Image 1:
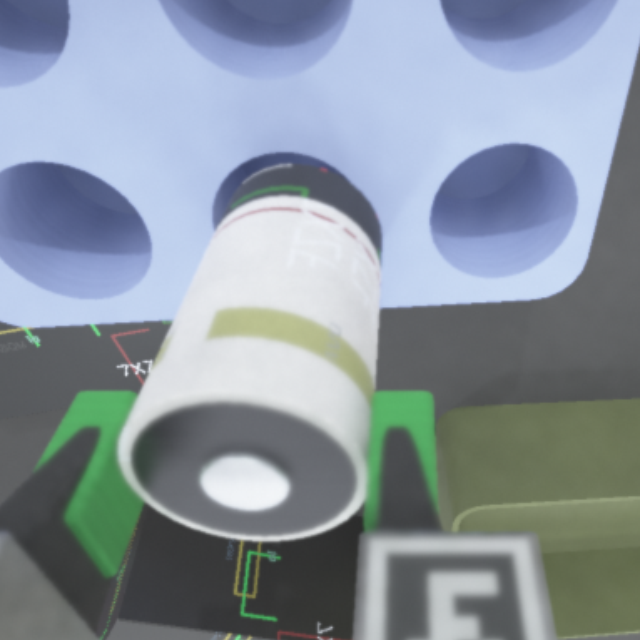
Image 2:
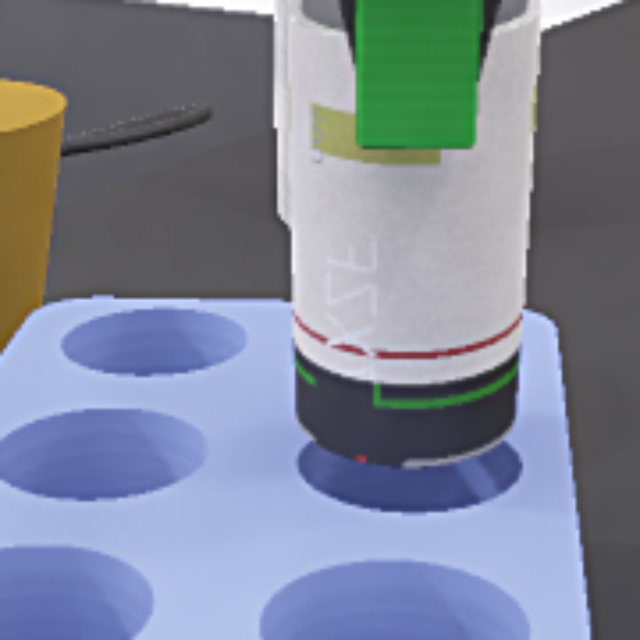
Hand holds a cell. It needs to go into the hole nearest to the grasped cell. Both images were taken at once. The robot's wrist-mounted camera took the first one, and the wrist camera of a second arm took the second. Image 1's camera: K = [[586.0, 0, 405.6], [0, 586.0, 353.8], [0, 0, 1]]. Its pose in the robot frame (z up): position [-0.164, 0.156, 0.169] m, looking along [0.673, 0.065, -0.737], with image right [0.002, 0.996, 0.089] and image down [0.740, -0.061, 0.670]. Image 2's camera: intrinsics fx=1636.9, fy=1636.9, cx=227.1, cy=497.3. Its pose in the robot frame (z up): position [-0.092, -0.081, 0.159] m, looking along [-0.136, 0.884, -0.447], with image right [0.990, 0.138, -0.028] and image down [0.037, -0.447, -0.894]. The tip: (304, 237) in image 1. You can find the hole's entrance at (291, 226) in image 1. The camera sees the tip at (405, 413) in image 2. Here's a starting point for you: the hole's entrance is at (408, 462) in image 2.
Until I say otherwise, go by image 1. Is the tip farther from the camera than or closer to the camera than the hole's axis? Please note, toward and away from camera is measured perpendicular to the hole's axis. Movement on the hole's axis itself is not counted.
Closer

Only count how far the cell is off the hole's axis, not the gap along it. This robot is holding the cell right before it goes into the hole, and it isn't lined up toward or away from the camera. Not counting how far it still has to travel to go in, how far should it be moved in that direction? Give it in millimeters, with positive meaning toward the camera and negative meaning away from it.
-1.5 mm

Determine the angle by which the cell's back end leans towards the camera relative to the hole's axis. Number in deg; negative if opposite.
-1

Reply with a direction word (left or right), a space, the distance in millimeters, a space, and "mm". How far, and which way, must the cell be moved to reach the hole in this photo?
left 3.0 mm

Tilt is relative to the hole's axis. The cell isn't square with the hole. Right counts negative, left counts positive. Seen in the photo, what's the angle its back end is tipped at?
5°

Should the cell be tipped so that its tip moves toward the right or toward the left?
Its tip should move toward the left.
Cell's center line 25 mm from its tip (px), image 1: (286, 311)
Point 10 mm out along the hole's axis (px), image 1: (288, 250)
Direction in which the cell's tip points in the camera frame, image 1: [0.00, -0.67, 0.74]
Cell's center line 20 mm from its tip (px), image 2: (407, 290)
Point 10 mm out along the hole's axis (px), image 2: (410, 400)
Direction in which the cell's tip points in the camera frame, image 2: [0.04, 0.85, 0.52]
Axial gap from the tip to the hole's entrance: 6.6 mm
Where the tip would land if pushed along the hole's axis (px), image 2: (404, 452)
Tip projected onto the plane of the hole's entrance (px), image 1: (305, 222)
